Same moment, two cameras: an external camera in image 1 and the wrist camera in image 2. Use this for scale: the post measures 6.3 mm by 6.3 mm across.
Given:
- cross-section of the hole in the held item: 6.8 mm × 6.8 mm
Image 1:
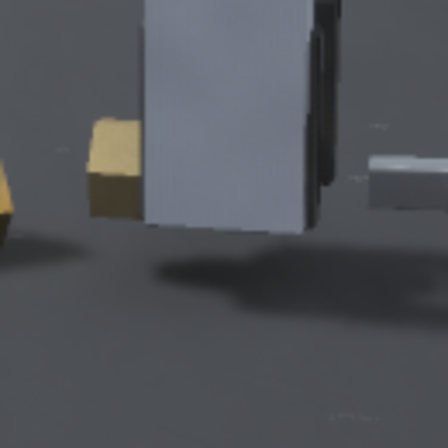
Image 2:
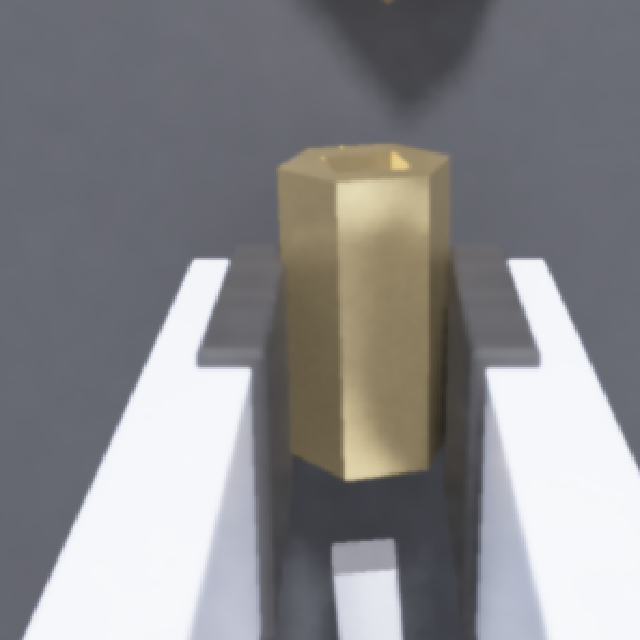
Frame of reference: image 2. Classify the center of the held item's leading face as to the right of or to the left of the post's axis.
right
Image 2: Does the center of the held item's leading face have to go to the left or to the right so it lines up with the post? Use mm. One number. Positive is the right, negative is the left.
-2
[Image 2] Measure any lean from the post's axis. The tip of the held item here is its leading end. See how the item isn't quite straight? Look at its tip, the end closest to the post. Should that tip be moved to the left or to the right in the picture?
Right
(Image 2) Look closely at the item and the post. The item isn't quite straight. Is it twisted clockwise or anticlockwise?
anticlockwise
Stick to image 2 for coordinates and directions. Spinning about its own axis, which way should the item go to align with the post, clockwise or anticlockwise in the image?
It should go clockwise.
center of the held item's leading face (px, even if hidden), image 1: [288, 181]
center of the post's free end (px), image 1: [368, 182]
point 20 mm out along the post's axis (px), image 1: [230, 177]
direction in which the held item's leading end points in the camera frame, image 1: [1.00, 0.07, 0.02]
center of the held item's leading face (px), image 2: [370, 446]
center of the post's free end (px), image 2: [364, 556]
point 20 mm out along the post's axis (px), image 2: [347, 371]
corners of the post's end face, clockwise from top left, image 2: [332, 544], [394, 538], [397, 570], [332, 575]
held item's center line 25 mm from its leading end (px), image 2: [365, 195]
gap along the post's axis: 12 mm
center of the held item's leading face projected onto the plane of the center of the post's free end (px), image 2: [379, 551]
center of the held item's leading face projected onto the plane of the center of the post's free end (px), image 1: [369, 183]
